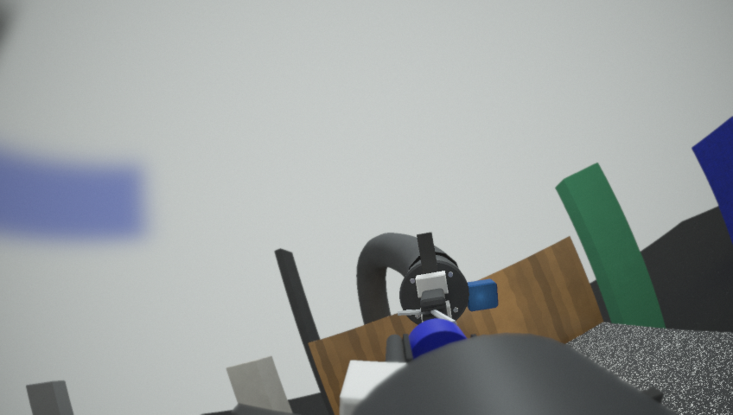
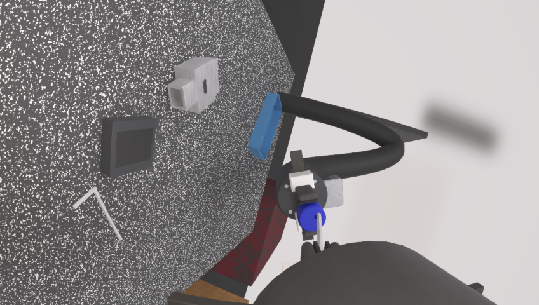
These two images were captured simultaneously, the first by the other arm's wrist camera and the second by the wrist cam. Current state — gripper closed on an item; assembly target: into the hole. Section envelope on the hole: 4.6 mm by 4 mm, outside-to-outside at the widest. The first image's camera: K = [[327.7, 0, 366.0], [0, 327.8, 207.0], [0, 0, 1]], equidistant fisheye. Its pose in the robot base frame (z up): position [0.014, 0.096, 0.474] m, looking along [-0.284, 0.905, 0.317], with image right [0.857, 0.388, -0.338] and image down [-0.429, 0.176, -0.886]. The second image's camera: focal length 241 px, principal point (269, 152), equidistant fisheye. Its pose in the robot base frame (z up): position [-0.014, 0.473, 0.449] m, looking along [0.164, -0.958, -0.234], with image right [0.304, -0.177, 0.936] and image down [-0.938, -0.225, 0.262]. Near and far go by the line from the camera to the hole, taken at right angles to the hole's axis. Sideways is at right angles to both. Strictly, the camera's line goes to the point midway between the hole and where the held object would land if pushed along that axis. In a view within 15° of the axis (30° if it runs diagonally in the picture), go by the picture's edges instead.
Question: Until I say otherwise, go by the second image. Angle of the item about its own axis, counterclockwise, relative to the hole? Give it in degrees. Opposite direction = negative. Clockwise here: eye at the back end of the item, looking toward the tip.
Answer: -4.2

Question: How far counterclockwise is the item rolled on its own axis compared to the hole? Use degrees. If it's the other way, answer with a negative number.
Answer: -4.2

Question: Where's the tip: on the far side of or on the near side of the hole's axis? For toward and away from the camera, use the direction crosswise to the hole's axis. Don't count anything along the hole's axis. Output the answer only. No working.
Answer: near side

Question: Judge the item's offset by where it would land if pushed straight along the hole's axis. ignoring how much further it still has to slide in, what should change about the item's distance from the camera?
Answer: make it farther

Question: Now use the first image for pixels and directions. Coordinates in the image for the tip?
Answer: (453, 324)

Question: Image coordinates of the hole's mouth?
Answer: (440, 337)

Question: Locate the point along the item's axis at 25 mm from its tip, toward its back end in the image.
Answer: (444, 318)

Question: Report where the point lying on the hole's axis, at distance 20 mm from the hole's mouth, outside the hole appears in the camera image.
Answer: (434, 324)

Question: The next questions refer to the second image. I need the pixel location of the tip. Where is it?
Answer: (318, 214)

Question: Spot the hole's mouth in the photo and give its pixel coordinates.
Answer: (316, 216)

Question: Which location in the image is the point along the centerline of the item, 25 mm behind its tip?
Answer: (319, 226)

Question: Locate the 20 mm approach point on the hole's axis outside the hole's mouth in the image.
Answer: (320, 224)

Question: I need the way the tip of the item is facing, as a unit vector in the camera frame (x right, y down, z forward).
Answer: [0.18, -0.12, 0.98]

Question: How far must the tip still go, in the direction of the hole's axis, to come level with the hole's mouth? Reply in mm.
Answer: 23.3 mm

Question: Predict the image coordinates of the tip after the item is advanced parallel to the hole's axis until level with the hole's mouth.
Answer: (314, 206)

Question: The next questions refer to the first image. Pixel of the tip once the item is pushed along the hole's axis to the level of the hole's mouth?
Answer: (463, 338)

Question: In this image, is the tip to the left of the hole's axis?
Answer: no
